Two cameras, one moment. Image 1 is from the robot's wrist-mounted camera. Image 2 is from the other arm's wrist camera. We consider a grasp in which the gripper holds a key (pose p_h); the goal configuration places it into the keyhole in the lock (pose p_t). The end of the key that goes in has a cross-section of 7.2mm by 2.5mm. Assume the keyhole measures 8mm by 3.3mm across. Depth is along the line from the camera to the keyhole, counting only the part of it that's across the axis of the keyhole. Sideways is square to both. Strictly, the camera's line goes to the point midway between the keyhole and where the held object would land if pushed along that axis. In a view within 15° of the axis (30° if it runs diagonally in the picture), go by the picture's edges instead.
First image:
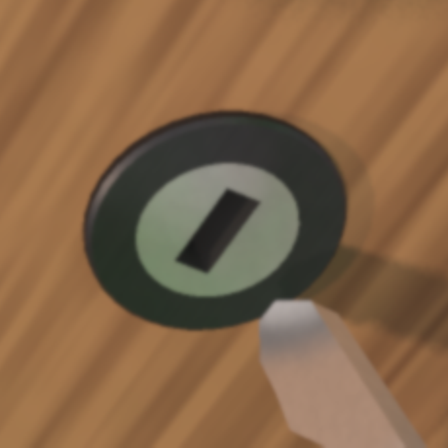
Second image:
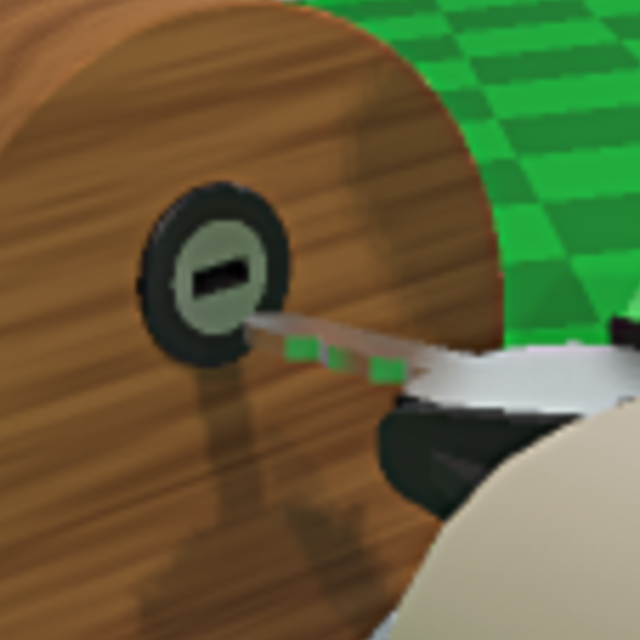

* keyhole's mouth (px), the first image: (217, 231)
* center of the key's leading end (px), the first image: (280, 317)
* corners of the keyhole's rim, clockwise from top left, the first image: (226, 187), (261, 201), (207, 274), (173, 260)
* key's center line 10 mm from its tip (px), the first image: (333, 406)
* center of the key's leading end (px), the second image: (250, 326)
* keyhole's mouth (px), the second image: (220, 277)
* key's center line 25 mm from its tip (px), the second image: (406, 365)
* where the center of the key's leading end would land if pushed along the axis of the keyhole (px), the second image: (214, 316)
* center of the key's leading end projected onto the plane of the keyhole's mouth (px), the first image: (250, 262)
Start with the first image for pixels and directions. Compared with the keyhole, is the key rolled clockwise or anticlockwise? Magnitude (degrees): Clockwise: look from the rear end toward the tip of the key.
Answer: 3° clockwise
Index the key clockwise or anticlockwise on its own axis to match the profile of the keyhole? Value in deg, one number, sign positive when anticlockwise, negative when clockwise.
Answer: 3
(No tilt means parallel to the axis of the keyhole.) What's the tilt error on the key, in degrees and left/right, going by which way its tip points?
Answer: 2° left
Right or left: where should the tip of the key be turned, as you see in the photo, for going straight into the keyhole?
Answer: right
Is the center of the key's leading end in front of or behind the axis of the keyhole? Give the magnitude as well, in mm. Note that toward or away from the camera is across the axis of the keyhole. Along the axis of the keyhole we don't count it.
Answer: 4.3 mm behind
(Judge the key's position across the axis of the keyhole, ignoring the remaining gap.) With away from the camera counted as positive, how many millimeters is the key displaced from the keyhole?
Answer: 4.3 mm
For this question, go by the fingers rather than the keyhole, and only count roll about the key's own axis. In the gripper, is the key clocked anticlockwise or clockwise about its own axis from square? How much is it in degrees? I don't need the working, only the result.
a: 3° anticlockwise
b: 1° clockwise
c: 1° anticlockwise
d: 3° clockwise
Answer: d
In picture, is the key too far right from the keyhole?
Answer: Yes
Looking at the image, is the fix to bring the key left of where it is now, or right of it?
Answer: The fix is to bring it left.
